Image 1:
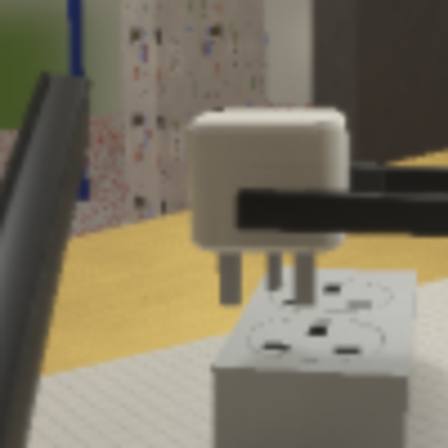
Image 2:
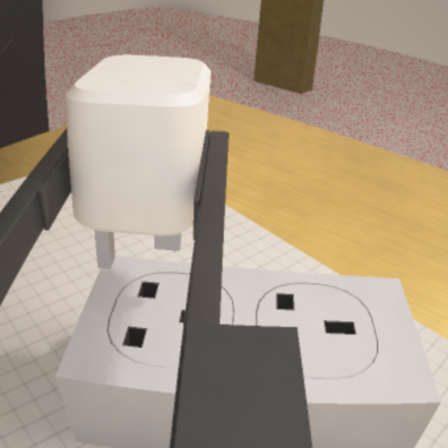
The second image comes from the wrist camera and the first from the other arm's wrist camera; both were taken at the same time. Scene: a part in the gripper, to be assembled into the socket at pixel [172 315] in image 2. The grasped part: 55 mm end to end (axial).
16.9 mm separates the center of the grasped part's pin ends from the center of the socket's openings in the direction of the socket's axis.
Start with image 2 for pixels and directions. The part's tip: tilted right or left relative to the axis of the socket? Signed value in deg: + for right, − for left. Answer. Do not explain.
-0.8
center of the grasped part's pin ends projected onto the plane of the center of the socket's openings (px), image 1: (272, 347)
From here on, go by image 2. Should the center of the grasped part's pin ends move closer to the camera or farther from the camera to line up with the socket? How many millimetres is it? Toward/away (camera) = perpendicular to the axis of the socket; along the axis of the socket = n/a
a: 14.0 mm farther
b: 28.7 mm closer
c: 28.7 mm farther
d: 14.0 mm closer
d
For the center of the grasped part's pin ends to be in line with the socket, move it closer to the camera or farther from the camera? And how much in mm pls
closer, 14.0 mm
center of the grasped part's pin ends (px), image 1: (271, 295)
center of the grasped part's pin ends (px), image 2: (144, 245)
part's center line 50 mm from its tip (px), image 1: (267, 131)
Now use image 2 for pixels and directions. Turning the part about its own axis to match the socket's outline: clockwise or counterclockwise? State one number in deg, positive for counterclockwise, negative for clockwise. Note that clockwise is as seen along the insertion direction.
-2.3
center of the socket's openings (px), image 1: (315, 338)
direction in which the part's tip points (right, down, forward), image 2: [-0.10, 0.88, 0.47]
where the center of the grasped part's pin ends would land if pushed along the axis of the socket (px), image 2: (146, 287)
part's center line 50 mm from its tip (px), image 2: (144, 88)
